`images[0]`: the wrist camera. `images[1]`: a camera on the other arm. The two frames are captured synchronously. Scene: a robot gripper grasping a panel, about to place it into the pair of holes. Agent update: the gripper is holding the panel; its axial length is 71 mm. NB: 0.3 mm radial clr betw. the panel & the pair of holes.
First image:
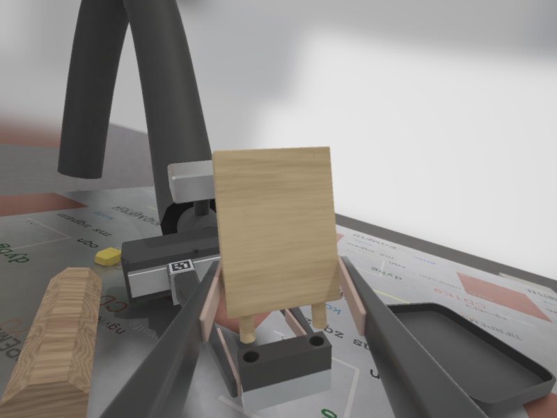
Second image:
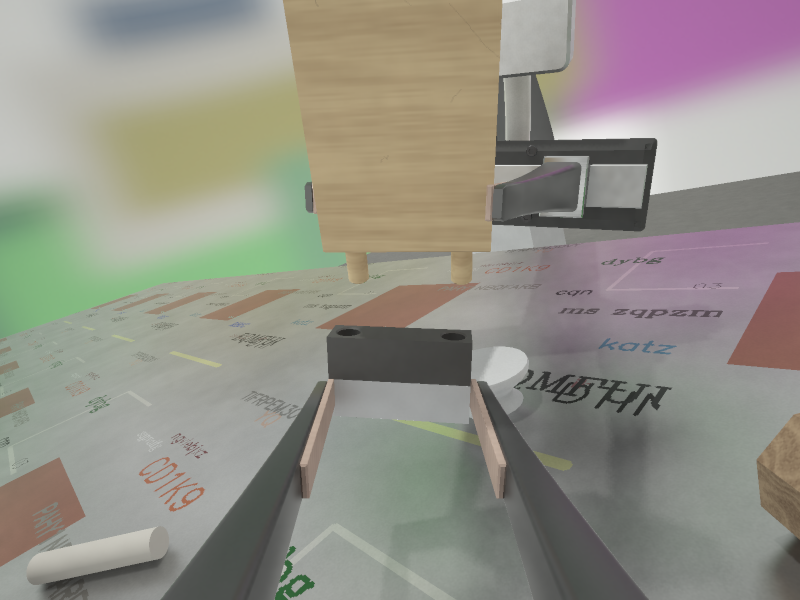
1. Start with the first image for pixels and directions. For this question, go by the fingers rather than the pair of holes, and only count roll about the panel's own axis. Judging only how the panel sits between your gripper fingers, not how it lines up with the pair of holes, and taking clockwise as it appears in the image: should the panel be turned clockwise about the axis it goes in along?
Yes

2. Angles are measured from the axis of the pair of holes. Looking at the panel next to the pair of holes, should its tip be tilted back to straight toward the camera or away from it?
Its tip should be tilted back away from the camera.

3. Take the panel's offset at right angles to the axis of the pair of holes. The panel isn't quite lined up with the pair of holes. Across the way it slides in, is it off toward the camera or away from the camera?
toward

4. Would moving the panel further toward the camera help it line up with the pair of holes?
No

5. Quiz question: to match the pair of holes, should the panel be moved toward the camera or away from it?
Away from it

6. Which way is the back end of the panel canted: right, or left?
It's canted left.

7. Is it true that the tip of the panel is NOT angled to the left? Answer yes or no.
yes

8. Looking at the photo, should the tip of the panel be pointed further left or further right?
It should be pointed further left.
